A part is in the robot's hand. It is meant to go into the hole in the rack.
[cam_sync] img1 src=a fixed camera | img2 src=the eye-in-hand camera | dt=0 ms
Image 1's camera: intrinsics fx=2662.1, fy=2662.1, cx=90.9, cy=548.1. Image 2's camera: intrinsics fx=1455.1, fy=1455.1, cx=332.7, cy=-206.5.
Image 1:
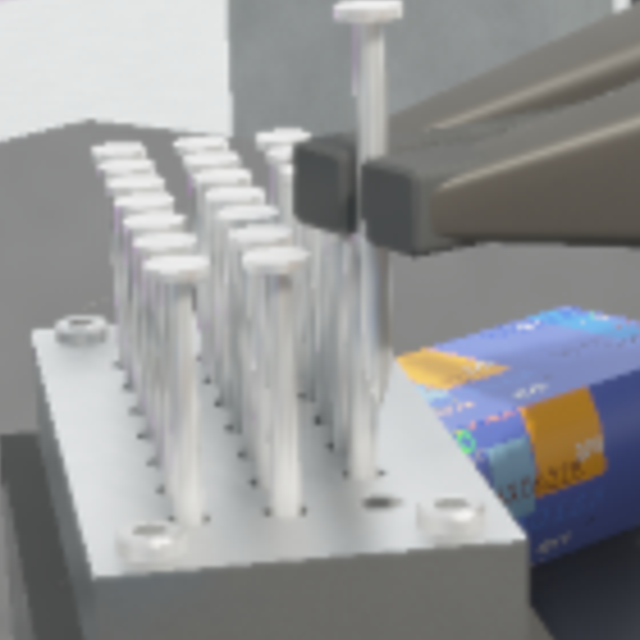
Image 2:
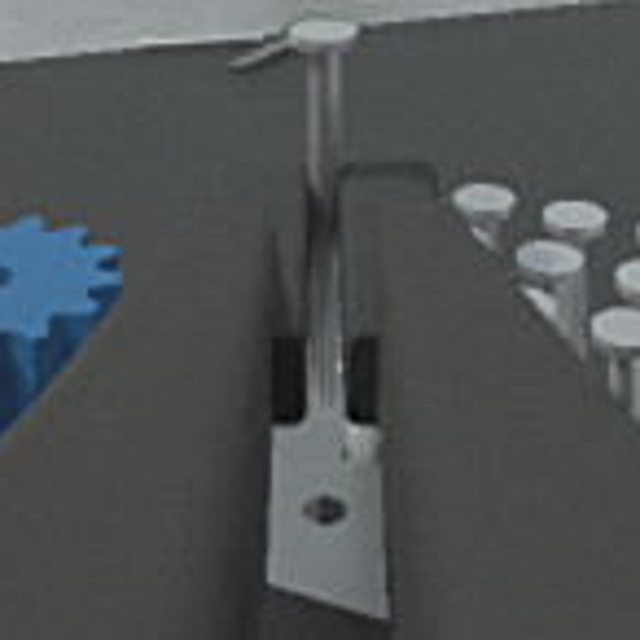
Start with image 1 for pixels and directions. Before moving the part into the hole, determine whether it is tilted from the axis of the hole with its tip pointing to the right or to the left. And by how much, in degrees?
0°

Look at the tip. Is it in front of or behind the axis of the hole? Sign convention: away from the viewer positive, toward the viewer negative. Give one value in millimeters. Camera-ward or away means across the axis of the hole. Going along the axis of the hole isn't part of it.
0.1
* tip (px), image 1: (378, 409)
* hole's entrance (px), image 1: (381, 503)
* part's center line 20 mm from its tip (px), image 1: (373, 190)
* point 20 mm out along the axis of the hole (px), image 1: (376, 289)
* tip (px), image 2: (325, 419)
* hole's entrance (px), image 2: (325, 510)
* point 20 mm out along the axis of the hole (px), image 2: (324, 304)
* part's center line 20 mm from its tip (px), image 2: (324, 208)
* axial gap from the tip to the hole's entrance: 8.9 mm
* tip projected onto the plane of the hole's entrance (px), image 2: (326, 510)
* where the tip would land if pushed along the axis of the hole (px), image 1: (381, 502)
